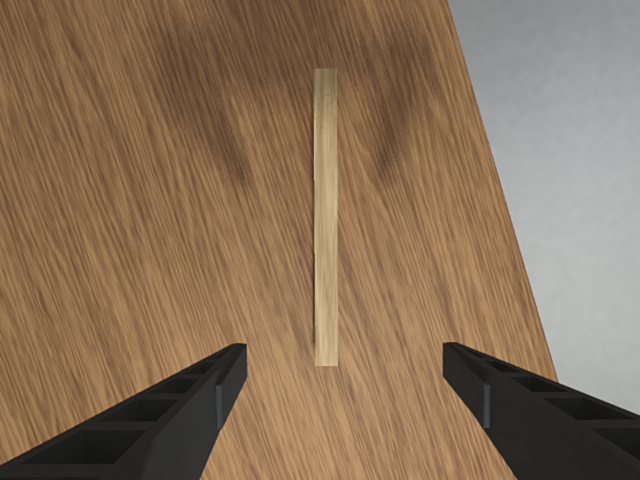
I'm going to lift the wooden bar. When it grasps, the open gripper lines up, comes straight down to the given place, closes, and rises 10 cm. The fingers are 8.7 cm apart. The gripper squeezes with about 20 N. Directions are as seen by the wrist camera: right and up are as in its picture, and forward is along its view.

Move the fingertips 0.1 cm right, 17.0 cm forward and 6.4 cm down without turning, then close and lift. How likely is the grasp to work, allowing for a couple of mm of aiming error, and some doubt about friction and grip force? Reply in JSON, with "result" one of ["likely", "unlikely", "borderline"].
{"result": "borderline"}
